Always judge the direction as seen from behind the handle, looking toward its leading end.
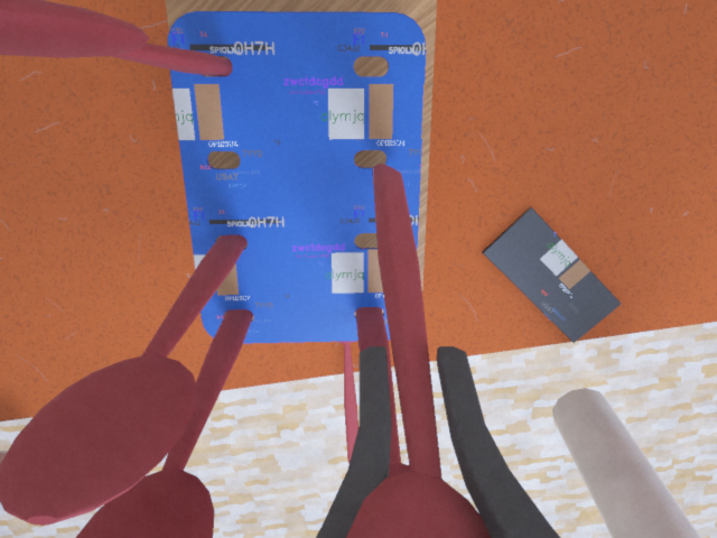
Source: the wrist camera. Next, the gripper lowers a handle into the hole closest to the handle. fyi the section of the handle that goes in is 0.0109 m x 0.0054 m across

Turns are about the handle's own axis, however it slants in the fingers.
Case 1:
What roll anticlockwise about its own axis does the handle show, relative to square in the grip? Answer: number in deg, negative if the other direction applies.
-26
